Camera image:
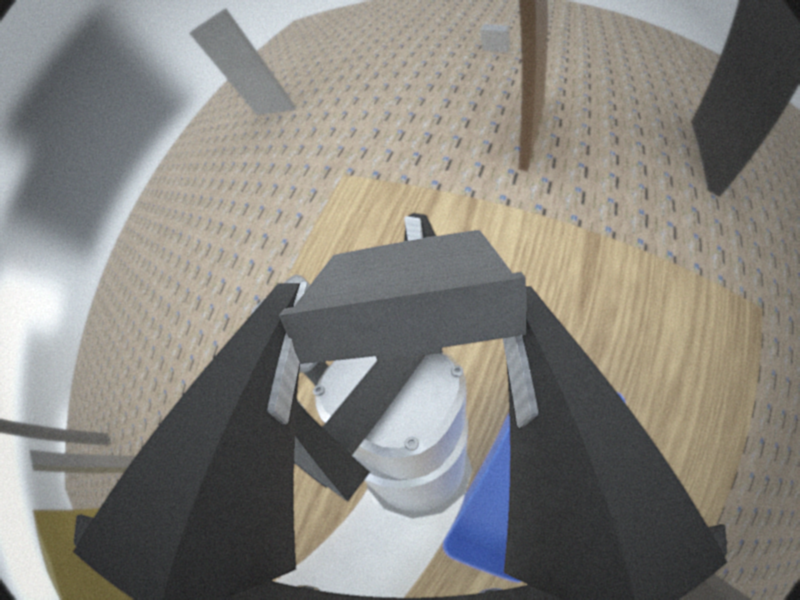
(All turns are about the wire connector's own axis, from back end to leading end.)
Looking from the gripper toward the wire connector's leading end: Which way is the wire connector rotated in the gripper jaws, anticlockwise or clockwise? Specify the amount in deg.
anticlockwise, 12°
